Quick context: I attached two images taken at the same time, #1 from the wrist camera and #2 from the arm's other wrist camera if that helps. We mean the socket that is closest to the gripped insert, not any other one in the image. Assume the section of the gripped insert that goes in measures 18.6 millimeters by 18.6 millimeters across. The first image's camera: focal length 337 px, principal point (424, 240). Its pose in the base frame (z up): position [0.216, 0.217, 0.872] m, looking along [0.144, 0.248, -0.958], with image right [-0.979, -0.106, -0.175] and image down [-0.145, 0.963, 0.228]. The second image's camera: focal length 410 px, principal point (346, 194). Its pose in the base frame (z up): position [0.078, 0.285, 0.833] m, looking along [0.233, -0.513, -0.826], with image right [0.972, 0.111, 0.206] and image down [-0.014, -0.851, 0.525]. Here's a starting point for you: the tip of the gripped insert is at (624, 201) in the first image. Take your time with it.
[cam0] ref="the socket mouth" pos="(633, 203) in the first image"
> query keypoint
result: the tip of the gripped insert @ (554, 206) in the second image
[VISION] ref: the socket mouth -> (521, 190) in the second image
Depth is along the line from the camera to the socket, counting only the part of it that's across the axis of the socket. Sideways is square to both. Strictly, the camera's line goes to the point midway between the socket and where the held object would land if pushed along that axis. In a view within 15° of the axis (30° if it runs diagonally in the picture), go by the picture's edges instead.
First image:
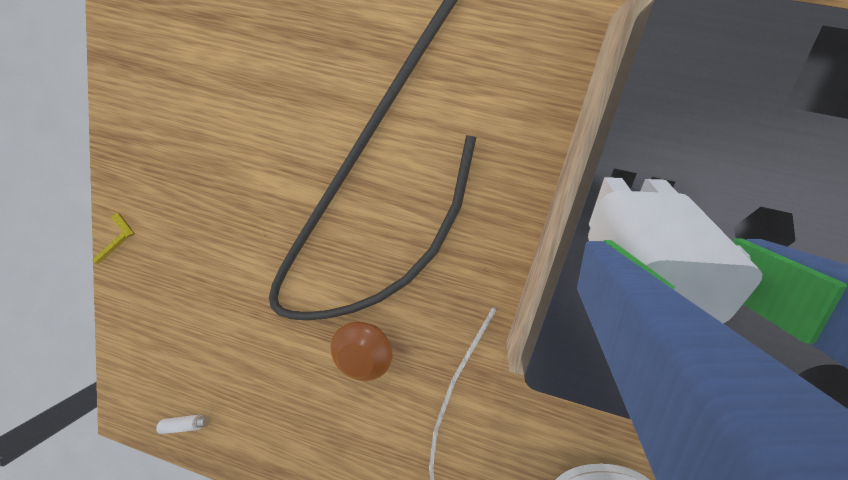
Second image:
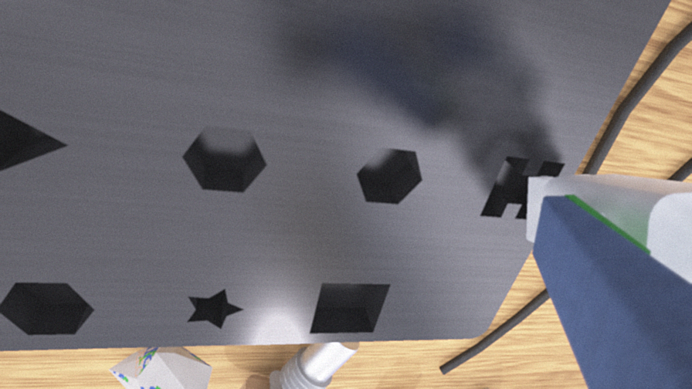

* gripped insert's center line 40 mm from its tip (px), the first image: (677, 284)
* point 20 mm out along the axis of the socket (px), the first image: (660, 211)
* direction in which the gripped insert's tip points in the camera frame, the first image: [0.13, -0.60, 0.79]
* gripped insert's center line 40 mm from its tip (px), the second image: (684, 240)
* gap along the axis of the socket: 8 mm
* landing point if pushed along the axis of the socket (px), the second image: (538, 192)
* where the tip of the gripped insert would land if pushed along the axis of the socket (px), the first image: (615, 199)
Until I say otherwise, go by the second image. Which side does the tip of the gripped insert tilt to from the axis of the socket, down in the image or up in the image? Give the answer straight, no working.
down
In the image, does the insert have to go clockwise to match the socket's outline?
Yes.
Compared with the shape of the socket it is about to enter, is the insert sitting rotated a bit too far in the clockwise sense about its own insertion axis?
No
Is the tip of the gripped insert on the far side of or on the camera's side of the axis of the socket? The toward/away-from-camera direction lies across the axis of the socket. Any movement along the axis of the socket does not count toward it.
far side
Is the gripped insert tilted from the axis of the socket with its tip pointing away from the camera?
yes
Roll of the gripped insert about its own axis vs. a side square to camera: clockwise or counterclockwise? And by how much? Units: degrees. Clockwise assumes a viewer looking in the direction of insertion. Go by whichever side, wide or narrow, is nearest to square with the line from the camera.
counterclockwise, 16°
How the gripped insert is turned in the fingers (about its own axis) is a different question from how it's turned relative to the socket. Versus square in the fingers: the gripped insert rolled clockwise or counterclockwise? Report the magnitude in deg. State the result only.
counterclockwise, 1°
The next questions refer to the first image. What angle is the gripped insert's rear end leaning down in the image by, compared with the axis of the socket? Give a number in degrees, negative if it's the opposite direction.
22
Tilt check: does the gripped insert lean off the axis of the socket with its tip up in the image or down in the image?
up
